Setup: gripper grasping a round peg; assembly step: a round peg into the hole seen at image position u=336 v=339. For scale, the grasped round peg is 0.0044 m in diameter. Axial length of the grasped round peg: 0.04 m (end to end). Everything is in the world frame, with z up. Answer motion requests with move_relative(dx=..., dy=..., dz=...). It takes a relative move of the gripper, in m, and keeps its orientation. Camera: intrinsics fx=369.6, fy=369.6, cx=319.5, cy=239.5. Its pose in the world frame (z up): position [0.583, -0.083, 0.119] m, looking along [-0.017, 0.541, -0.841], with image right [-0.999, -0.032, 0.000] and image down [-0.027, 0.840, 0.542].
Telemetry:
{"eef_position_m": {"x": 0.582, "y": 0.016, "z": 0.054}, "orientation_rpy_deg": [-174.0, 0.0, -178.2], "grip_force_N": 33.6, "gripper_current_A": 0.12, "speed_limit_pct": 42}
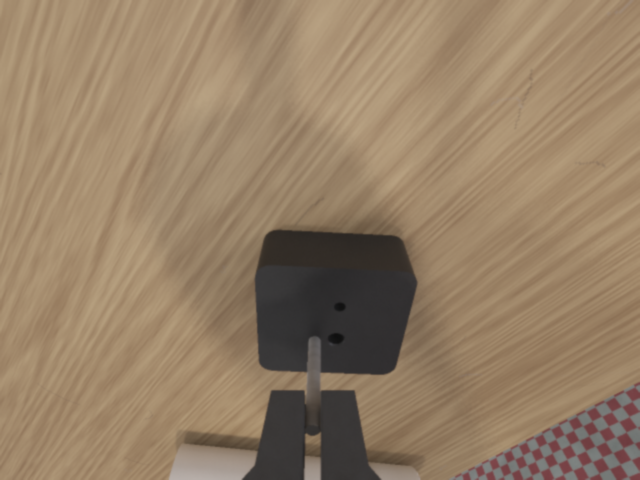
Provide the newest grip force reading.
33.6 N
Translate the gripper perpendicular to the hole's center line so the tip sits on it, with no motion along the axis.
move_relative(dx=-0.008, dy=0.000, dz=0.000)
